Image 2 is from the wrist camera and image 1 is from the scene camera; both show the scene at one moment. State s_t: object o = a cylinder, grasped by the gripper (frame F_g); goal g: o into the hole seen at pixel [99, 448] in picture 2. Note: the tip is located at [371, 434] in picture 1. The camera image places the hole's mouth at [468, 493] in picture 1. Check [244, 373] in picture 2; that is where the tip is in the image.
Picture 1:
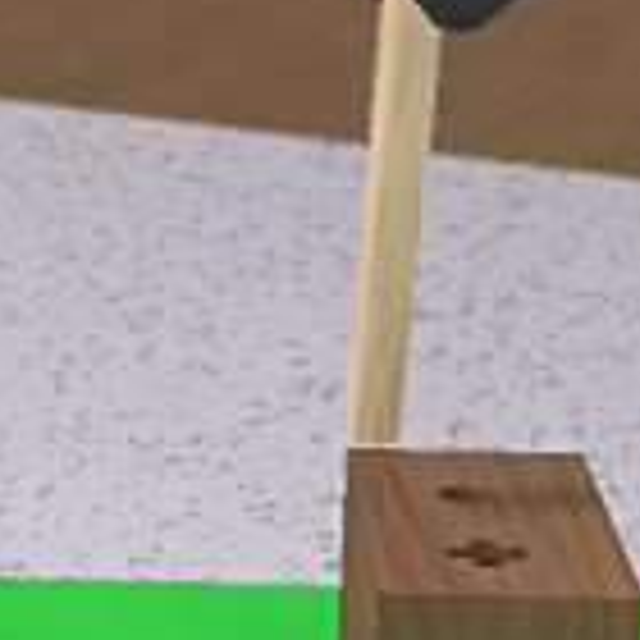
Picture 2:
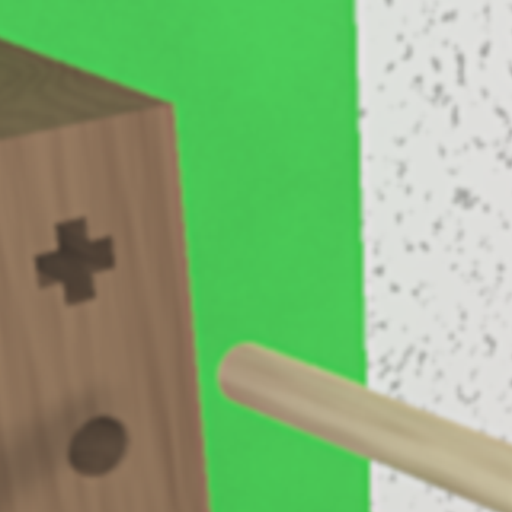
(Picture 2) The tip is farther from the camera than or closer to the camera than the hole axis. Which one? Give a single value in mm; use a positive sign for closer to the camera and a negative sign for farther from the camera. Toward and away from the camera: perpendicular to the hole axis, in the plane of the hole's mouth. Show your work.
Picture 2: tip at [244, 373], hole at [99, 448]
Picture 1: tip at [371, 434], hole at [468, 493]
Let g be the gap along the axis, d the offset away from picture 2's camera, and s the offset downward in picture 2
s ≈ -13.3 mm
In picture 2 it looks 7.4 mm out along the axis: 0.64 g + 0.77 d + 0.05 s = 7.4
In picture 1 it looks 5.6 mm out along the axis: 0.95 g + 0.18 d + 0.25 s = 5.6
Solving: g = 8.8 mm, d = 3.2 mm
So: -3.2
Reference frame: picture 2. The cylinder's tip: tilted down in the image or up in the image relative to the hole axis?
Down
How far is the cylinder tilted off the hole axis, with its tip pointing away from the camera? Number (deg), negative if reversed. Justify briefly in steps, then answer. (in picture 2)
If it were straight, the cylinder would be seen about 43° from end-on
It's seen about 38° from end-on
Its rear end leans 43 - 38 = 5° closer to the camera, so its tip points farther from the camera
So: 5
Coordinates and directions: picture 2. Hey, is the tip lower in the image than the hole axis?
No
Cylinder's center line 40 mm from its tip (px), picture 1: [407, 60]
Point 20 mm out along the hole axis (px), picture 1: [479, 311]
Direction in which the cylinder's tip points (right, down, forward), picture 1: [-0.06, 0.91, 0.42]
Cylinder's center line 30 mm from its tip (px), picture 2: [450, 456]
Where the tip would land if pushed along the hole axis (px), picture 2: [189, 345]
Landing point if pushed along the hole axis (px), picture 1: [367, 514]
